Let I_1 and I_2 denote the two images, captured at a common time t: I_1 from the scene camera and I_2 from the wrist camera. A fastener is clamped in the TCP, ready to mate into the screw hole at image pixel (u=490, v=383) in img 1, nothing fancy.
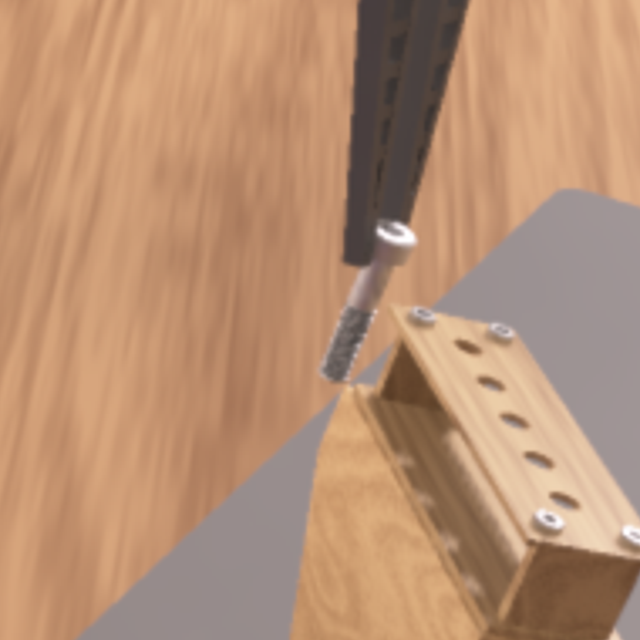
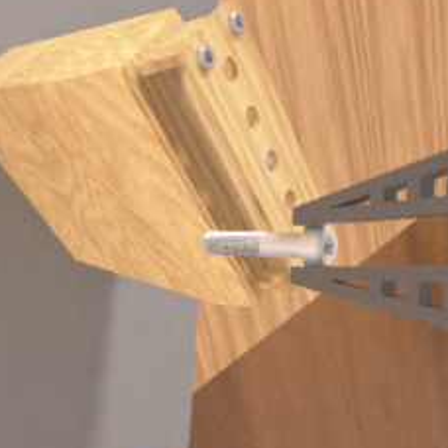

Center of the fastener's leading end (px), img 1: (332, 375)
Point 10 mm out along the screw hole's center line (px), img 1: (510, 340)
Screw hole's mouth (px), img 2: (252, 117)
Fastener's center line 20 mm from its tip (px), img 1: (369, 287)
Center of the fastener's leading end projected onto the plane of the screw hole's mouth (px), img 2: (208, 243)
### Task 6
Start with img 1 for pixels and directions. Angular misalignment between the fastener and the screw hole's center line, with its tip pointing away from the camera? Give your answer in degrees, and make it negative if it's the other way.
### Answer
3
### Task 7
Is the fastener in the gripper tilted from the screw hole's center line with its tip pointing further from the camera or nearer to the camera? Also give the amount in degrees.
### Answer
Further, 3°
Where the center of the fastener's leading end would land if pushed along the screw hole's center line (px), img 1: (331, 376)
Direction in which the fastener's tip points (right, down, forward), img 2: [-0.79, -0.06, 0.60]
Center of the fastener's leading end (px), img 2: (209, 243)
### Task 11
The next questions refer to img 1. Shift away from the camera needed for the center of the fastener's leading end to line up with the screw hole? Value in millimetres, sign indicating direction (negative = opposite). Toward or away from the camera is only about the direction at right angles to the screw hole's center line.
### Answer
27.8
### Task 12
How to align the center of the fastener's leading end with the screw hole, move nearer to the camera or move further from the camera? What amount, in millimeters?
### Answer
Further, 27.8 mm
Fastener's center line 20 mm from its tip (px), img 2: (279, 245)
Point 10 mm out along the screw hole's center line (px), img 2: (283, 111)
